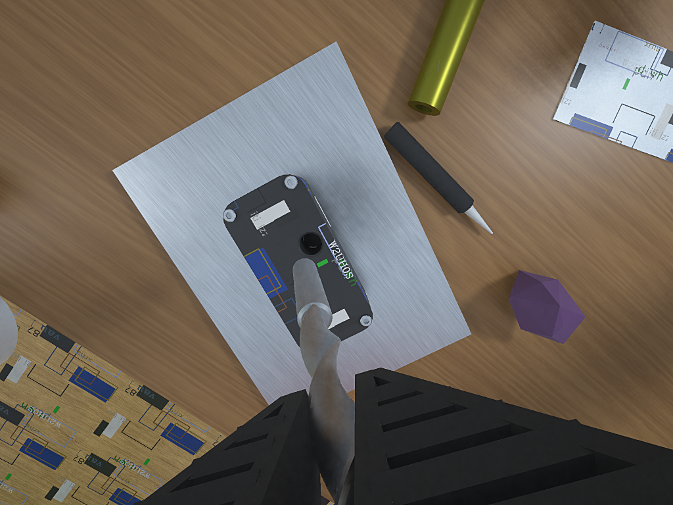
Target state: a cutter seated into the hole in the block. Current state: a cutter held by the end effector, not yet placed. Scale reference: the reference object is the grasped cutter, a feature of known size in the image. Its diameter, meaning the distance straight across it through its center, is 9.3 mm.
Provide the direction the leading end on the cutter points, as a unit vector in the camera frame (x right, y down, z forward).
[-0.17, -0.26, 0.95]

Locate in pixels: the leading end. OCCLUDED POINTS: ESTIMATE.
(304, 268)

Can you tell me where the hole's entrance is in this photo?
(310, 244)

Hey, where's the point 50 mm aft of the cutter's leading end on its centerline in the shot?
(317, 331)

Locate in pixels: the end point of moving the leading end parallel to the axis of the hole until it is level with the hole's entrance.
(311, 246)

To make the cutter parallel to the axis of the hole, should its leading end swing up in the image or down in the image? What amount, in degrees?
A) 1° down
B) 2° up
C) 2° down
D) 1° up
C

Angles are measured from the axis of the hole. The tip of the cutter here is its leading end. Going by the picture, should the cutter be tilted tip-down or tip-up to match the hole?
tip-down

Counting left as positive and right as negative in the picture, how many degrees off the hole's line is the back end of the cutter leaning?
-9°

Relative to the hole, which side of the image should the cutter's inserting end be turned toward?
Right

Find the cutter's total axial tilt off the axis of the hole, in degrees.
9°
